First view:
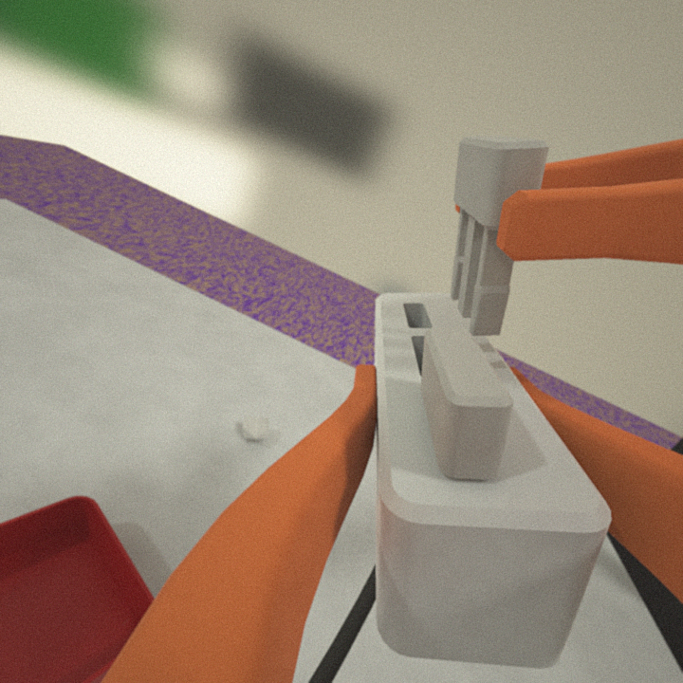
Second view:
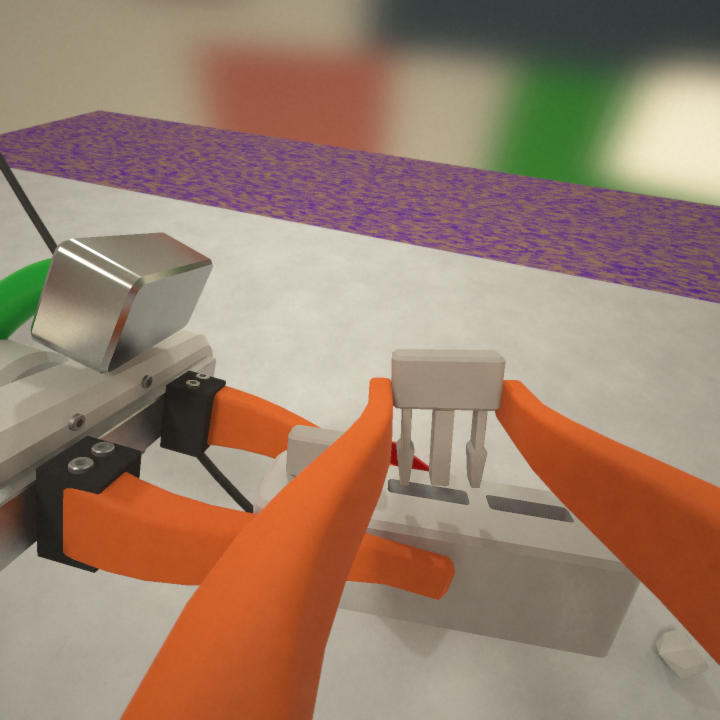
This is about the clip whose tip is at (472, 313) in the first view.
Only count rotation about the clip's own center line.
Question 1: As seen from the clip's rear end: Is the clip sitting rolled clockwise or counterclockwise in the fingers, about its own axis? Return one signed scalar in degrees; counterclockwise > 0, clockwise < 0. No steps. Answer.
0

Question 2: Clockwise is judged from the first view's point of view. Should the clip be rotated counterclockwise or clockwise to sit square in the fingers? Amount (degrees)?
0°
